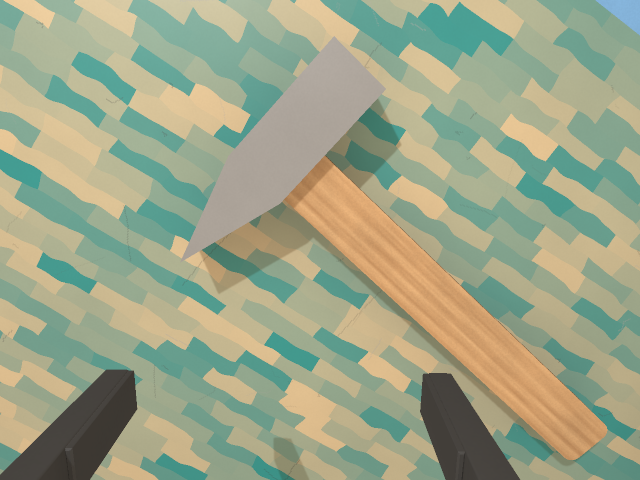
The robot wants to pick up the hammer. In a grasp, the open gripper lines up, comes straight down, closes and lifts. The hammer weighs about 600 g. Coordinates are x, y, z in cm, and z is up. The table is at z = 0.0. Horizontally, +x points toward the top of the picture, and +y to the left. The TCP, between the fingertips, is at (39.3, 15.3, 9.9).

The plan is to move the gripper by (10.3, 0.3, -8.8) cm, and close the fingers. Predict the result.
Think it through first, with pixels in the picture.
Open fingertips: (189, 54) and (378, 57)
Their height above the table: 1.1 cm
Way in: clear.
The fingers overlap it by 1.8 cm from their tips.
They meet a corner or a slope.
That's too steep for friction to hold.
Answer: It slips out as the fingers close.
